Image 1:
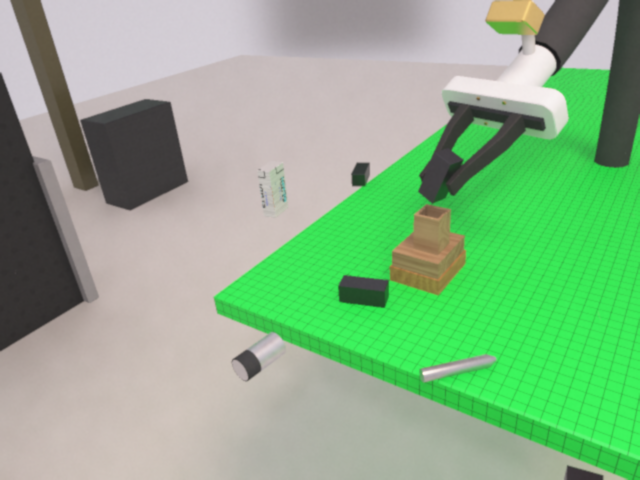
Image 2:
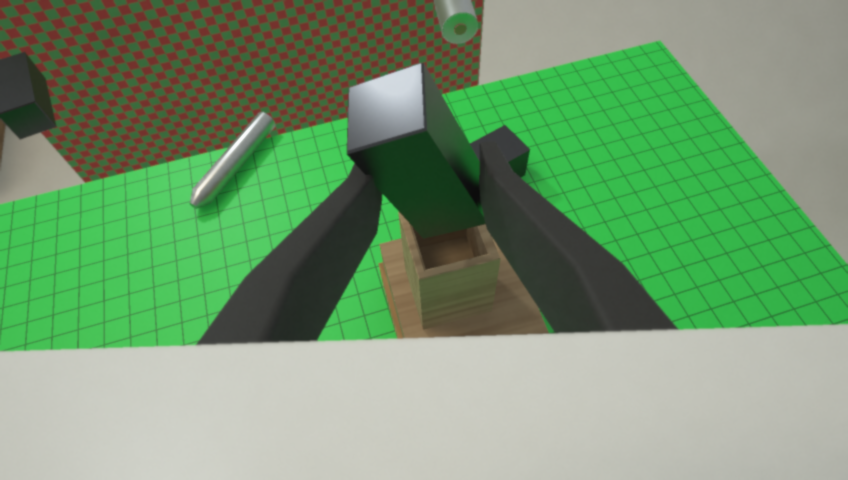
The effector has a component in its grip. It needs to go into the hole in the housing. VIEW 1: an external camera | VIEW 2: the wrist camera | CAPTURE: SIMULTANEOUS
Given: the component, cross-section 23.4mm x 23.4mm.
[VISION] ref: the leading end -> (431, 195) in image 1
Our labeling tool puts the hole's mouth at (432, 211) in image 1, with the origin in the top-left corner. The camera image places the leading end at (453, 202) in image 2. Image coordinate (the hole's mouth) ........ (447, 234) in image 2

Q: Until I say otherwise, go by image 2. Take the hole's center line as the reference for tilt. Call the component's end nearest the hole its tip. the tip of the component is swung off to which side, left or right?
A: right
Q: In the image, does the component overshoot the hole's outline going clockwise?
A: Yes.
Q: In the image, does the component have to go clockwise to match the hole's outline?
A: No.
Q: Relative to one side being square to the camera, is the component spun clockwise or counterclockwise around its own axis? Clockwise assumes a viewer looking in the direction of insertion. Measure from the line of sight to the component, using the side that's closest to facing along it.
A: clockwise
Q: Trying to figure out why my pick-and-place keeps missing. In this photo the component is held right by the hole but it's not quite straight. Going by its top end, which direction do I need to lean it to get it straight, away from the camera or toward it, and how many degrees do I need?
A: Away from the camera, 5.8°
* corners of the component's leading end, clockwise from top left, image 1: (418, 192), (430, 187), (444, 198), (432, 203)
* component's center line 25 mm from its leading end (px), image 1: (439, 177)
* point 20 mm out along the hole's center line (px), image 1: (432, 196)
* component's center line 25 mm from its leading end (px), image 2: (426, 165)
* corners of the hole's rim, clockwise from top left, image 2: (409, 216), (468, 202), (488, 252), (425, 268)
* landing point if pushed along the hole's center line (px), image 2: (452, 234)
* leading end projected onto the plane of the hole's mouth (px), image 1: (431, 211)
